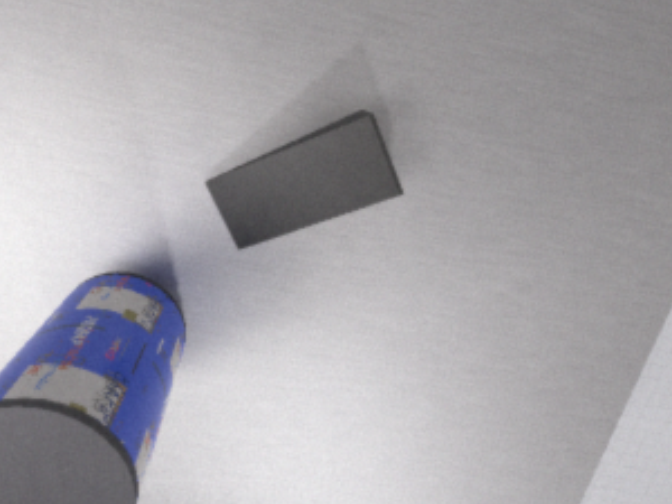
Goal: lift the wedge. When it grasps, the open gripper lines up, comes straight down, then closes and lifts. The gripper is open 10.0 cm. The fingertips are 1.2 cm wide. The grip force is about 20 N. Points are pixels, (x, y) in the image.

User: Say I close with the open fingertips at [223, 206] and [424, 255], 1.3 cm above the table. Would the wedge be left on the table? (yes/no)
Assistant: yes
